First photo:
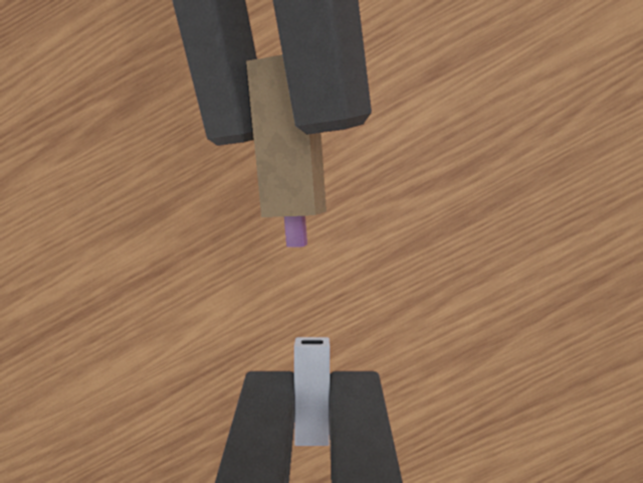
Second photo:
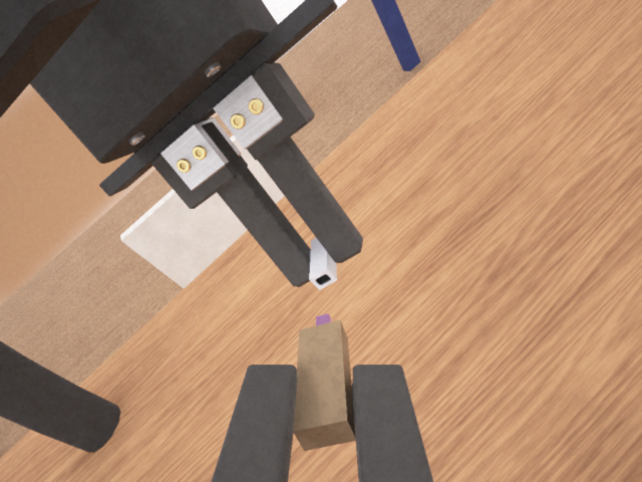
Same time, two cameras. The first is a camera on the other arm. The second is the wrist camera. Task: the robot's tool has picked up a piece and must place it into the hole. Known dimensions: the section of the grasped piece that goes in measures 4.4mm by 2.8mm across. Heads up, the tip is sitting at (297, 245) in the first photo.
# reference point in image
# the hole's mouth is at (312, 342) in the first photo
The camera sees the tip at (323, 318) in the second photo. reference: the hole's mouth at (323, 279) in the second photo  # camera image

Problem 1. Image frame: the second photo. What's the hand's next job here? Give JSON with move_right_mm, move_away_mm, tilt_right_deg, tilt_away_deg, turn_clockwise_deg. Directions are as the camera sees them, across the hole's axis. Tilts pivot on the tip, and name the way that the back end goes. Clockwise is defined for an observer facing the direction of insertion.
{"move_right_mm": -0.2, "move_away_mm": 5.2, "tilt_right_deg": -1, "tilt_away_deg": 6, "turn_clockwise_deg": -19}
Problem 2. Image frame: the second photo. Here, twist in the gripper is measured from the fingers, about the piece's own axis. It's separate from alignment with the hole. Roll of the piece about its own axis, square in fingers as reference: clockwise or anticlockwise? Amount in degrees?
anticlockwise, 17 degrees
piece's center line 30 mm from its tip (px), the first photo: (285, 107)
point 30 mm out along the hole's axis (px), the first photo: (311, 216)
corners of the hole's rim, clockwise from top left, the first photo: (302, 339), (322, 339), (322, 344), (301, 344)
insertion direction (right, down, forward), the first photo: [0.00, 1.00, 0.08]
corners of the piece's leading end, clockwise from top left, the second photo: (315, 316), (328, 313), (331, 319), (318, 323)
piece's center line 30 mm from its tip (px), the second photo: (324, 400)
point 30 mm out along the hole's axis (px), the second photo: (322, 345)
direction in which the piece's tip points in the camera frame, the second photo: [0.00, -0.50, 0.86]
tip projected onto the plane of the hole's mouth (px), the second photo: (323, 268)
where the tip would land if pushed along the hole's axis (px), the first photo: (297, 347)
